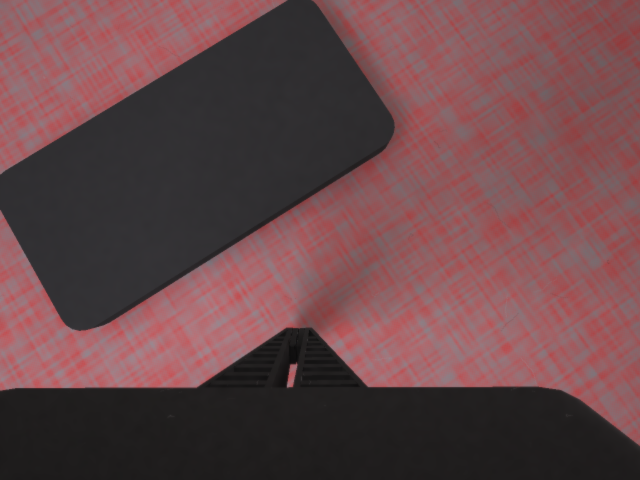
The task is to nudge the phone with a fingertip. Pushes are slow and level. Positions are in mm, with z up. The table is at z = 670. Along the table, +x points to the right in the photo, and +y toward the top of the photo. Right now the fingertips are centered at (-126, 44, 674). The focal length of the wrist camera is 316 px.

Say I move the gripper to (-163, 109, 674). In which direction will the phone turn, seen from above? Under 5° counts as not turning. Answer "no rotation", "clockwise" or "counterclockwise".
no rotation

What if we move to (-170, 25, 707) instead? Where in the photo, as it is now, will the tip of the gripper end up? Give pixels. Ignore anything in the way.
(142, 427)

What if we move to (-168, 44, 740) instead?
(66, 412)

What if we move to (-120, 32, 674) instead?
(315, 366)

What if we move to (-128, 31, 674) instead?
(295, 368)
